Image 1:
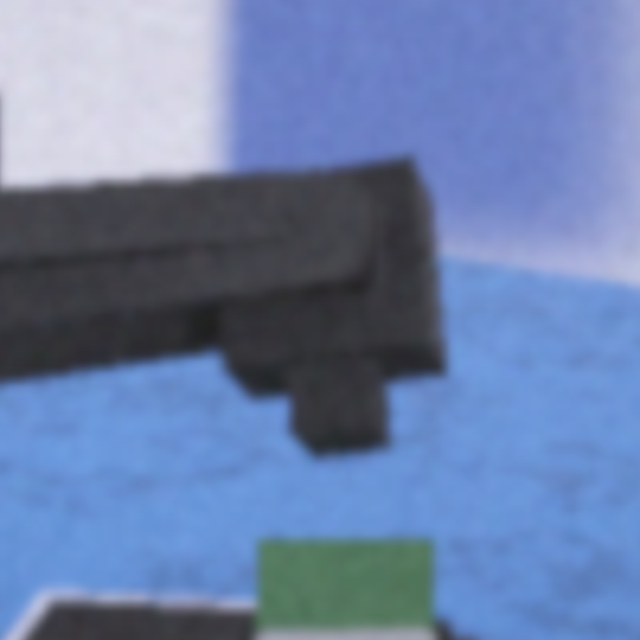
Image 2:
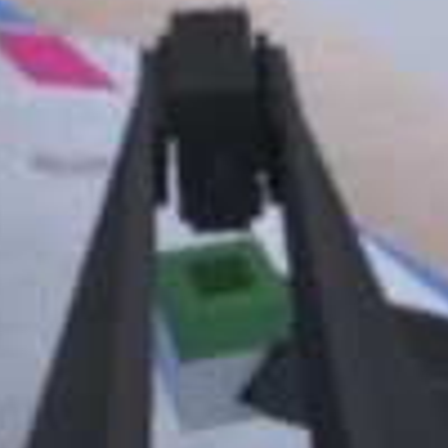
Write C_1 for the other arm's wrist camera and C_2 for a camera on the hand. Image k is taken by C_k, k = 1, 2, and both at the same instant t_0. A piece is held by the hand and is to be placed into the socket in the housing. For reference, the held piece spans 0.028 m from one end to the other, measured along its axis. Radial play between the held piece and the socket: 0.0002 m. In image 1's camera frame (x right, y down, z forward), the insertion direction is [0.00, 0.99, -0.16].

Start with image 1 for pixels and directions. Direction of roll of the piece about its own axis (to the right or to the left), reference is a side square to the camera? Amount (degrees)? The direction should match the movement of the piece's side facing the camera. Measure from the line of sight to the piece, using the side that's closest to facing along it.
Unclear from this view: probably between 17 deg left and 18 deg right. A closer look or another angle would help.
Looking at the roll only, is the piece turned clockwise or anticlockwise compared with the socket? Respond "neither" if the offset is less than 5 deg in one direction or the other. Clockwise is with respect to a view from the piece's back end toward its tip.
clockwise
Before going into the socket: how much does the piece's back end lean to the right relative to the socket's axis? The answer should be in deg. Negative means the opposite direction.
-3
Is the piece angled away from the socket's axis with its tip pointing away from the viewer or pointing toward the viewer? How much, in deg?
4 deg toward
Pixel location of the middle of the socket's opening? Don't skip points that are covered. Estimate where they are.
(343, 551)
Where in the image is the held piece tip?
(342, 444)
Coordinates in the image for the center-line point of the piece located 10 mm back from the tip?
(336, 351)
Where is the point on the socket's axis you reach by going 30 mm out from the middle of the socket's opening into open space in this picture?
(341, 264)
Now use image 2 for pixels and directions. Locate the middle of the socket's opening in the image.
(220, 275)
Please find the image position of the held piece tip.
(221, 215)
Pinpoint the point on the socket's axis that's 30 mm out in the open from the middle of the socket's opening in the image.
(221, 99)
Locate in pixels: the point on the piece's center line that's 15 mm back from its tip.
(215, 130)
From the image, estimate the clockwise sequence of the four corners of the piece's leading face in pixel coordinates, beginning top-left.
(191, 200), (248, 196), (251, 232), (193, 235)
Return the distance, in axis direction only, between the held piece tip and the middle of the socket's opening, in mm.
11
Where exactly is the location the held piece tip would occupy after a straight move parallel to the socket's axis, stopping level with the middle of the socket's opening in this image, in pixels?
(220, 275)
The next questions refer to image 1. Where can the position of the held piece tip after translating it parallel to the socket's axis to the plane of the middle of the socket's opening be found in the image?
(342, 551)
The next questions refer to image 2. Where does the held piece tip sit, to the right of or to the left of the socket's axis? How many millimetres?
0 mm
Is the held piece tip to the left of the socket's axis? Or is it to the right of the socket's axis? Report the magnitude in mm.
0 mm
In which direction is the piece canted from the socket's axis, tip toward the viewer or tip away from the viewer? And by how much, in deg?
4 deg away
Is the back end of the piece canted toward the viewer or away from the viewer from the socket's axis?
toward
